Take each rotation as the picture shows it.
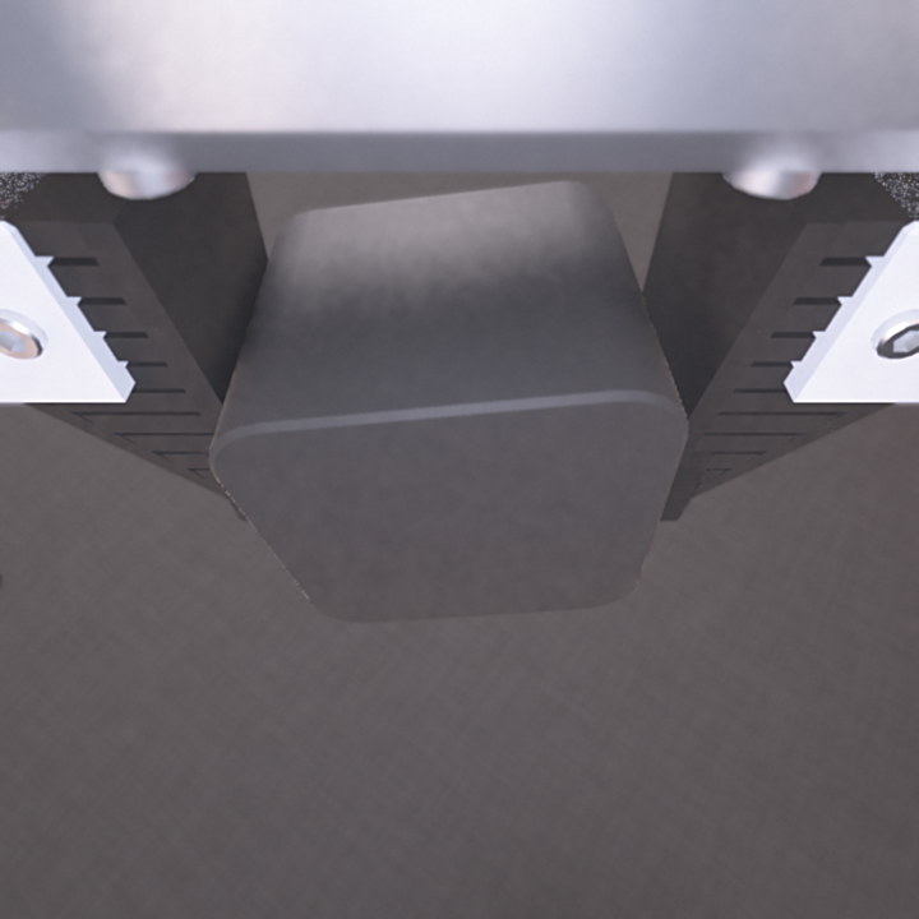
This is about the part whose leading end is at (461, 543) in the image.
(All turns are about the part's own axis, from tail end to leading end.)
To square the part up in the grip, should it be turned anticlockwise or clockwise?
clockwise
